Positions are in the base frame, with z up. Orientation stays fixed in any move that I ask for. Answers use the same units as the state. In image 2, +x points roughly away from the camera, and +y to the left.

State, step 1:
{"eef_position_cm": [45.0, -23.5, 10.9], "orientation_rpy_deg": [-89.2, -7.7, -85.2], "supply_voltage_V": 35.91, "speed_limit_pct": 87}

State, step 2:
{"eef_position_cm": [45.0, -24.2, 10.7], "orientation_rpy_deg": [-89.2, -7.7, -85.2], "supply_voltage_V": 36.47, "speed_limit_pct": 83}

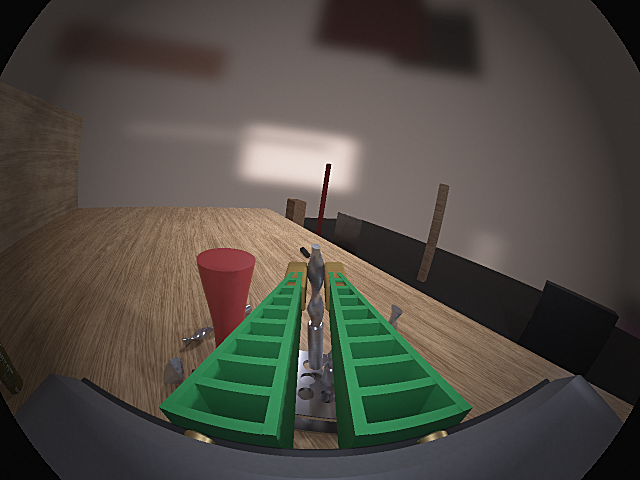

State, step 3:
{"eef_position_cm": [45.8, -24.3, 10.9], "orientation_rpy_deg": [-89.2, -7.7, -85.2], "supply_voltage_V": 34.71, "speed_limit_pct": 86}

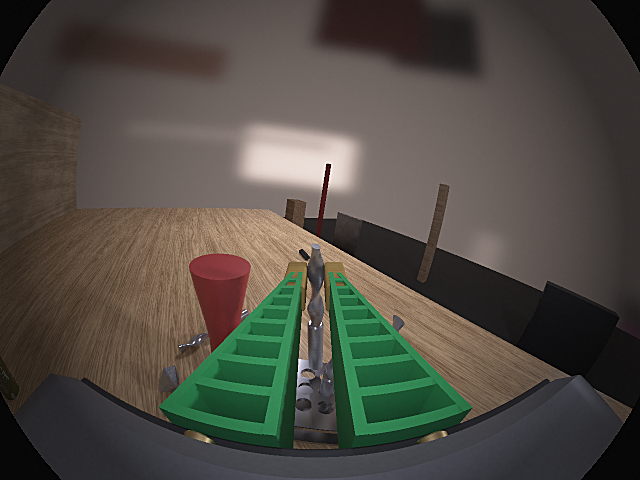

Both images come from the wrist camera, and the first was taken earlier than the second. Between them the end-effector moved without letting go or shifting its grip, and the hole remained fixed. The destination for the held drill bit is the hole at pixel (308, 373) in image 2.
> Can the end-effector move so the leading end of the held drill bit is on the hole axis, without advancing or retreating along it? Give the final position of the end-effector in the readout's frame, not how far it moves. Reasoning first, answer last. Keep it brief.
Now at [45.8, -24.3, 10.9]
Move by [-0.3, 0.4, 0.0]
x: 45.8 - 0.3 = 45.5
y: -24.3 + 0.4 = -23.9
z: 10.9 + 0.0 = 10.9
Answer: [45.5, -23.9, 10.9]
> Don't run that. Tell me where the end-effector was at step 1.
[45.0, -23.5, 10.9]
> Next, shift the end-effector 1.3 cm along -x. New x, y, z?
[44.5, -24.3, 10.9]
